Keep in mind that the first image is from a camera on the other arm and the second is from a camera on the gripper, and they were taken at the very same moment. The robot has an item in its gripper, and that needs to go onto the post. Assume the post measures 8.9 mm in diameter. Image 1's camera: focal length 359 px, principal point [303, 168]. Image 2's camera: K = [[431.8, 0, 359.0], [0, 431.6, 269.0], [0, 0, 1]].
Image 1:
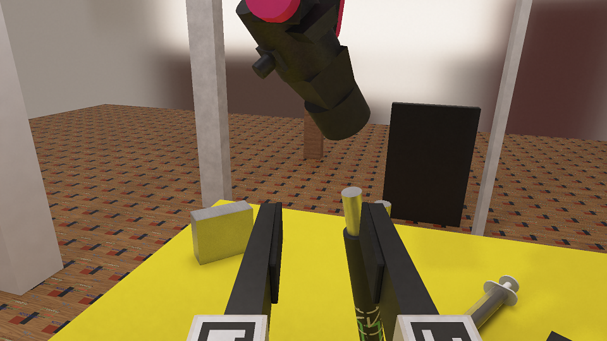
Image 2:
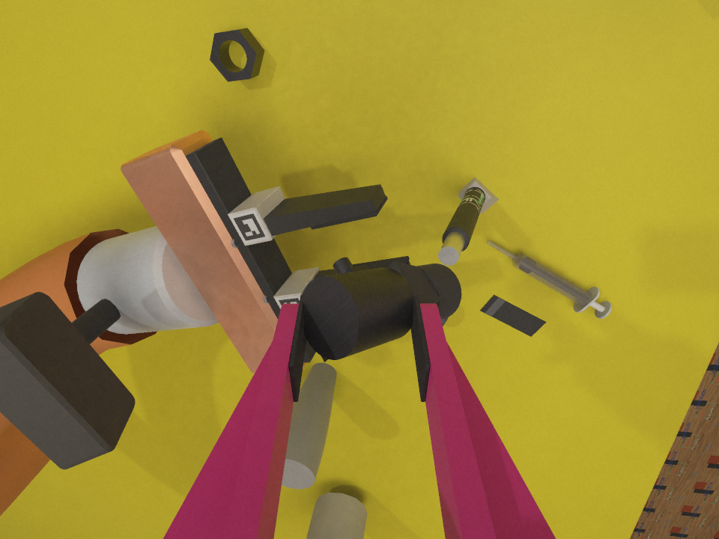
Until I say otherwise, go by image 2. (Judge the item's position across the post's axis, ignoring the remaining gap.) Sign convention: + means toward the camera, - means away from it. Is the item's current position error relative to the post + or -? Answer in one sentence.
The error is -.

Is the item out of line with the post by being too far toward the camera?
No

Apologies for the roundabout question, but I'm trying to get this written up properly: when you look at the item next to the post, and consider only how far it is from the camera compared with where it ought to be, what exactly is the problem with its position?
It's too far from the camera

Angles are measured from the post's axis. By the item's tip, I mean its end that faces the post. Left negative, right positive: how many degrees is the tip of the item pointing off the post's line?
26°

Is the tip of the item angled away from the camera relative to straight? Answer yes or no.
yes

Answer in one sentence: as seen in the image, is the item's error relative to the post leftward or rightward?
Its error is rightward.

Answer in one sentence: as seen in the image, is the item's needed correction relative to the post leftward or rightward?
Its needed correction is leftward.
